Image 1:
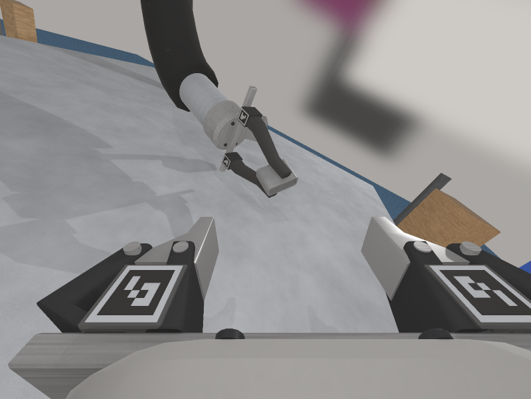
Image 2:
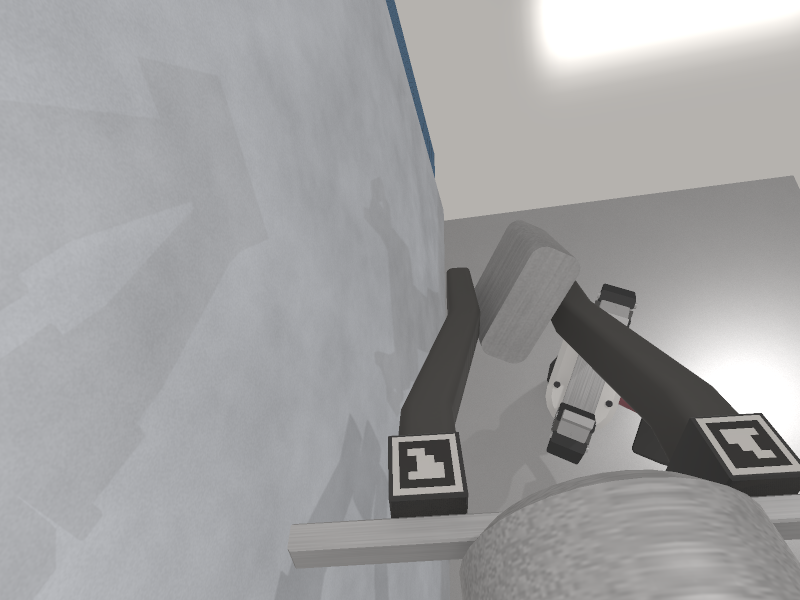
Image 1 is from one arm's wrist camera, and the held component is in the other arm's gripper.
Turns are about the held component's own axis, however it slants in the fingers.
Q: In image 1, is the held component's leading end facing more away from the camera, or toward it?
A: toward
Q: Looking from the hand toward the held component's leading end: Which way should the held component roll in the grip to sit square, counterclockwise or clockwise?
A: counterclockwise
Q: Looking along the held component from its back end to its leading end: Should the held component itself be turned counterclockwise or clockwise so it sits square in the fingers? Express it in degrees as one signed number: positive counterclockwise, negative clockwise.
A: +27
